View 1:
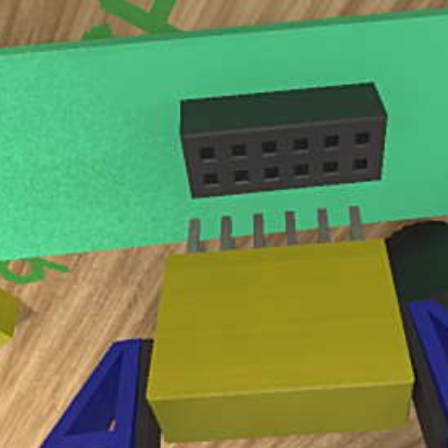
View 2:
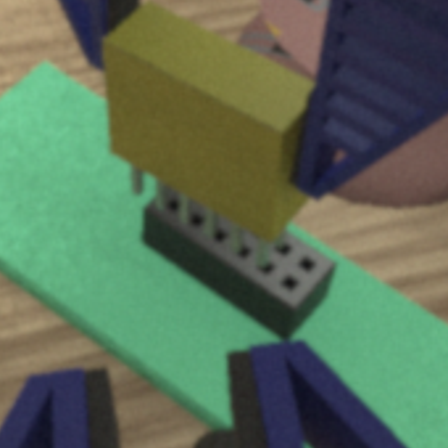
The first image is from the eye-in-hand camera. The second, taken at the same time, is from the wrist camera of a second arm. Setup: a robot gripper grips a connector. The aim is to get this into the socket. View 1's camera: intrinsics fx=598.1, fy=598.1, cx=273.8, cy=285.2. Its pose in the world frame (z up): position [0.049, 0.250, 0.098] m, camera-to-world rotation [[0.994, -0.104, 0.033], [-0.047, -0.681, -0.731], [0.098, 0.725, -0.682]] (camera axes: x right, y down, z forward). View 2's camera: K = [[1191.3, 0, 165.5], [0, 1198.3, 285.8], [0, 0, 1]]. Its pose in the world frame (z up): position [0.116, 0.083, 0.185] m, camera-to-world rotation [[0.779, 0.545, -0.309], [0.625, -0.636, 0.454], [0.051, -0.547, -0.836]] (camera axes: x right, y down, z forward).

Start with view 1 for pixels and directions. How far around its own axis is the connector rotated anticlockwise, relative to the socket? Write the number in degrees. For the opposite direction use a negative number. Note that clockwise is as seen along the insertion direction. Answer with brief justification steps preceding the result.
Across its leading end, its midline runs from (193, 234) to (358, 221)
Matched to the socket, that would run from (193, 231) to (358, 223)
So it's rolled about 2° anticlockwise
Answer: 2

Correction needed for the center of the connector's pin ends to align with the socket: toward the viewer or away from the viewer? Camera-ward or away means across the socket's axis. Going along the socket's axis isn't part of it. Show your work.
View 1: leading end at (275, 227), socket at (286, 160)
View 2: leading end at (207, 216), socket at (239, 233)
Let g be the gap along the axis, d the offset away from view 1's camera, and s the offset to the right in view 1
s ≈ -3.6 mm
In view 1 it looks 10.2 mm out along the axis: 0.58 g + 0.81 d + 0.02 s = 10.2
In view 2 it looks 1.9 mm out along the axis: 0.59 g - 0.74 d - 0.32 s = 1.9
Solving: g = 9.0 mm, d = 6.2 mm
Answer: Toward

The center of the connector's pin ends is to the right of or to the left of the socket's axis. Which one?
Left

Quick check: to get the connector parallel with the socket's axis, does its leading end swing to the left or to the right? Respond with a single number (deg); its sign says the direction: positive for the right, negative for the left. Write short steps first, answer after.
Leading end at (275, 227)
30 mm back along its center line: (281, 383)
If it were straight, that would be at (298, 381)
The difference has a component of 17.4 px to the left
At about 7.76 px/mm, that's 17.4 / 7.76 = 2.2 mm
Its tail end leans asin(2.2 / 30) = 4° that way, so its leading end points to the right
Answer: -4
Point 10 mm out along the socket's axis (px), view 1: (293, 198)
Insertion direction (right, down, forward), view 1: [-0.10, -0.72, 0.68]
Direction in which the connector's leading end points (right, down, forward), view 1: [-0.02, -0.73, 0.68]
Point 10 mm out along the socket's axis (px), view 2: (245, 199)
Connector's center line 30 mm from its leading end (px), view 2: (211, 86)
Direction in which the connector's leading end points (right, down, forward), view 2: [0.01, 0.58, 0.81]
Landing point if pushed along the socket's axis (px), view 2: (203, 247)
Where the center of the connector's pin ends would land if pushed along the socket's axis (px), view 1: (270, 193)

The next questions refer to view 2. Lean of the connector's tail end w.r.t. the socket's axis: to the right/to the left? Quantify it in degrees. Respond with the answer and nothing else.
Left, 4°

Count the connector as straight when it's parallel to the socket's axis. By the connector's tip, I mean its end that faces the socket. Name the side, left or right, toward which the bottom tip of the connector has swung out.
right
